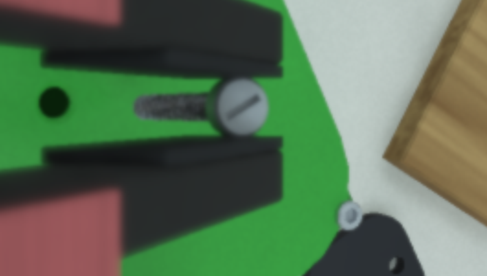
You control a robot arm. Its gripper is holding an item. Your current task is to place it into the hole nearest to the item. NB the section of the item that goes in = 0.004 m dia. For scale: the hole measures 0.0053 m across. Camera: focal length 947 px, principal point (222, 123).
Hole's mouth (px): (55, 103)
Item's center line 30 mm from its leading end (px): (234, 107)
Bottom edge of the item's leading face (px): (141, 119)
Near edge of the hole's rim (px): (40, 99)
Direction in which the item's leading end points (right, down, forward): [-0.45, -0.01, 0.89]
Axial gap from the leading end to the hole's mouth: 10.5 mm
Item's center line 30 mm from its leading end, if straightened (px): (231, 126)
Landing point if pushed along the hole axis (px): (120, 101)
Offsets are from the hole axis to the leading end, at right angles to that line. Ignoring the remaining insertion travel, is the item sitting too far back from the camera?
Yes.
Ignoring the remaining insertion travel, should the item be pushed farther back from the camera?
No.
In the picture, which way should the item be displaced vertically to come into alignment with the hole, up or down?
Down
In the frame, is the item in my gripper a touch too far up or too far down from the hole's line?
up
